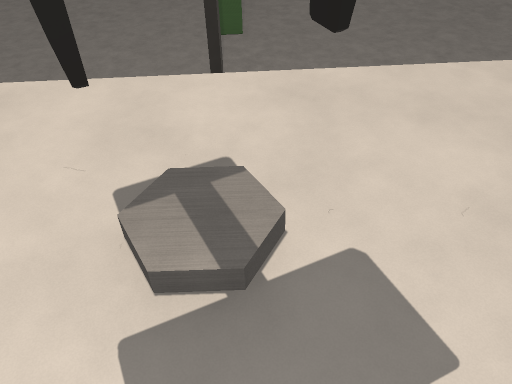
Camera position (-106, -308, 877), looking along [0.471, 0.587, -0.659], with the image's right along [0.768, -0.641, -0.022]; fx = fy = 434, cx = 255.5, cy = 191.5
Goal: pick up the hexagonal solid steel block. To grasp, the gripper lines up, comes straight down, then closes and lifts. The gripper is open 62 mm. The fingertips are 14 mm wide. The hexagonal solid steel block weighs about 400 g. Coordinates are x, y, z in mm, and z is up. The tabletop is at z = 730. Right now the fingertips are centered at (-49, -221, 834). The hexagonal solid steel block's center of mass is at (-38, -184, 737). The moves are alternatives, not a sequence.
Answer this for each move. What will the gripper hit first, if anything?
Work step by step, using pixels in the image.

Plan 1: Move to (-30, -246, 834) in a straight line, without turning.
Path of the gripper's tip: (214, 48) to (340, 58)
Height above the table: 104 mm to 104 mm
Nothing is in the way.
Answer: Nothing

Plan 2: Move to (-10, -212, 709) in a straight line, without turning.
Path of the gripper's tip: (214, 48) to (288, 267)
Height above the table: 104 mm to -21 mm
After 95 mm, a finger hits the hexagonal solid steel block at (197, 249).
Answer: The hexagonal solid steel block

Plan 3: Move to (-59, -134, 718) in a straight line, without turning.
Path of the gripper's tip: (214, 48) to (120, 216)
Height above the table: 104 mm to -12 mm
After 114 mm, a finger hits the hexagonal solid steel block at (202, 182).
Answer: The hexagonal solid steel block

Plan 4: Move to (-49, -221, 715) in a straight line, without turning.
Path of the gripper's tip: (214, 48) to (238, 318)
Height above the table: 104 mm to -15 mm
After 105 mm, a finger hits the table at (296, 262).
Answer: The table
